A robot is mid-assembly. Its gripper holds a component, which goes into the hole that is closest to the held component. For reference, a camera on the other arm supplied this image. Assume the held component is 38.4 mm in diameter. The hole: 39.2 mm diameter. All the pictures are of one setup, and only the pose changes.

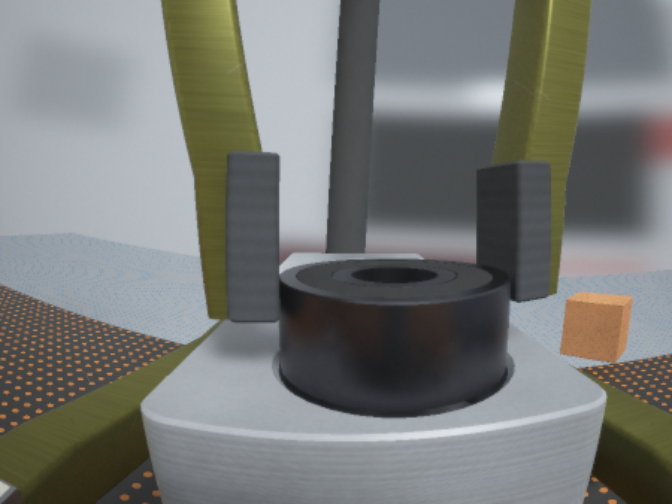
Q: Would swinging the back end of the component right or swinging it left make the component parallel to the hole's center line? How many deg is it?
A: 0°

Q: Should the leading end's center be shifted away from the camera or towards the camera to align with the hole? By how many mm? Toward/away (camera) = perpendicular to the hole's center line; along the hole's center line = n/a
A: 0.0 mm

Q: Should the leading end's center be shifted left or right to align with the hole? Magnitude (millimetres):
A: 0.0 mm

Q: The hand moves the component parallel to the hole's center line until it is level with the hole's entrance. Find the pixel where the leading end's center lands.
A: (393, 360)

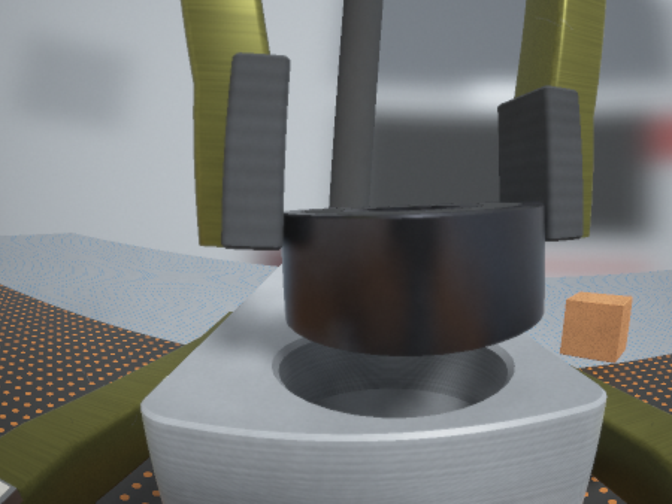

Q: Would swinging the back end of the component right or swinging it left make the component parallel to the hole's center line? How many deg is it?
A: right, 2°

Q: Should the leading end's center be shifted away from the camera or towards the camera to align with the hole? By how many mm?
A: away, 7.2 mm

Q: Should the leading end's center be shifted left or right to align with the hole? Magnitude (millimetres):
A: left, 3.3 mm

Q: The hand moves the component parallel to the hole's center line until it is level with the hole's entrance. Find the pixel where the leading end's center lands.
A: (413, 376)

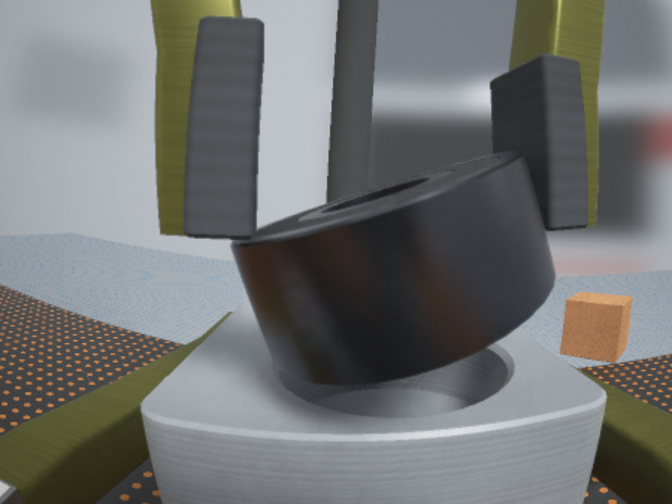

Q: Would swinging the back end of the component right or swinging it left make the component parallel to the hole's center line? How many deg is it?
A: right, 17°

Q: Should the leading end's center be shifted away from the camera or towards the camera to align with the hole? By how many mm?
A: away, 14.7 mm

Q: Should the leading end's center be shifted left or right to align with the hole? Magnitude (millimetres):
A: left, 2.4 mm

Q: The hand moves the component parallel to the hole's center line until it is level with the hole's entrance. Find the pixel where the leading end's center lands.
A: (408, 397)

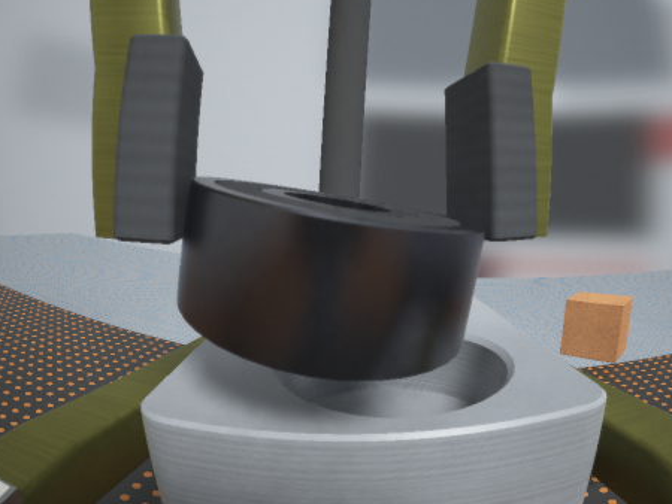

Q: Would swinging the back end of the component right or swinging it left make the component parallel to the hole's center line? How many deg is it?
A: left, 9°

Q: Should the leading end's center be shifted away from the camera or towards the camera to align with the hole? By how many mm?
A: away, 13.5 mm

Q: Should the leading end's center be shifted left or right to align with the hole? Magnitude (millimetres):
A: right, 10.9 mm

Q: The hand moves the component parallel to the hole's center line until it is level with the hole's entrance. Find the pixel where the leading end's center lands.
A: (322, 393)

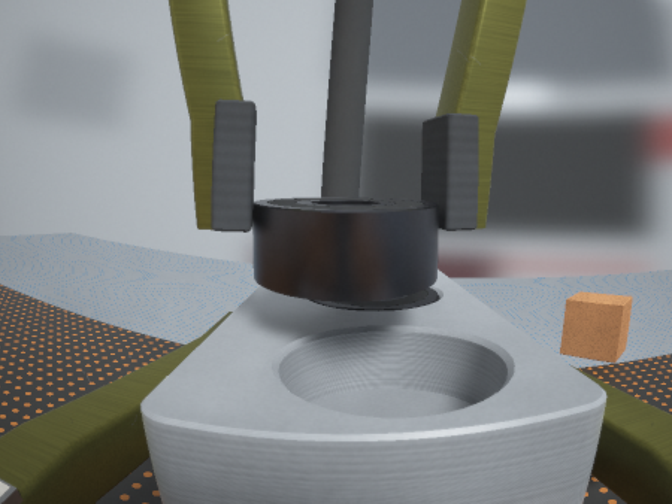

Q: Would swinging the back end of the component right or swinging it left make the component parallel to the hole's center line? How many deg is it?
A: 0°

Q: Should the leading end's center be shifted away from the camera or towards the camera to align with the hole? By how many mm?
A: towards, 18.2 mm

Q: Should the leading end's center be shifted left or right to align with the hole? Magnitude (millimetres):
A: right, 9.1 mm

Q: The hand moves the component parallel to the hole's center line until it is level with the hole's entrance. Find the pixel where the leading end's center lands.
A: (345, 328)

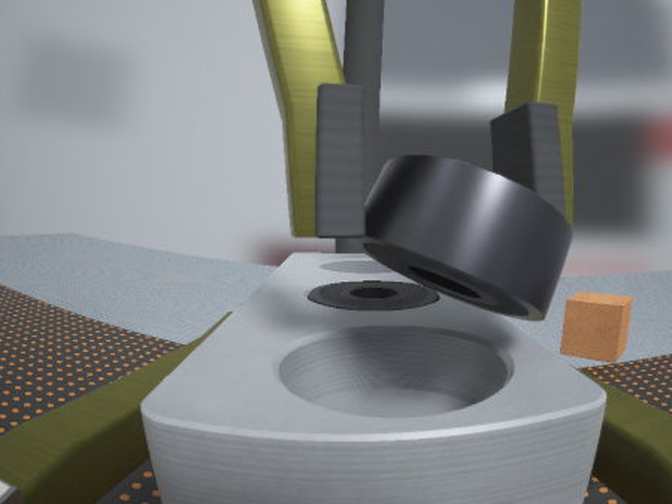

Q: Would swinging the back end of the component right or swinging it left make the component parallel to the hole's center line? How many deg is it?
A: left, 24°

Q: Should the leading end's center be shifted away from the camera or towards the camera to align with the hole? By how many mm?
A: towards, 5.5 mm

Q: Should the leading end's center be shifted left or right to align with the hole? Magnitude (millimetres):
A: left, 8.6 mm

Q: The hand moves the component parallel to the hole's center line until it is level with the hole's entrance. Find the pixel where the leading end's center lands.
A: (442, 349)
